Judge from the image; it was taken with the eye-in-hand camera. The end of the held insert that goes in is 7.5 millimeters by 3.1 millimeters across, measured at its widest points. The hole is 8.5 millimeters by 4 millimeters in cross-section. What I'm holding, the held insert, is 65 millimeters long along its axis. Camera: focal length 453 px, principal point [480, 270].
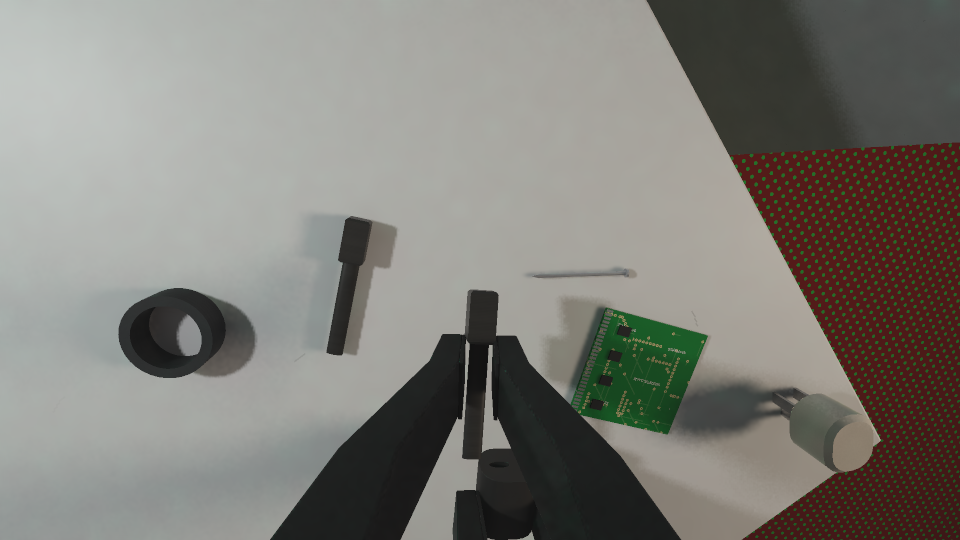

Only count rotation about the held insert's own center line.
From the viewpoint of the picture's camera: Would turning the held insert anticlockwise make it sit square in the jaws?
No
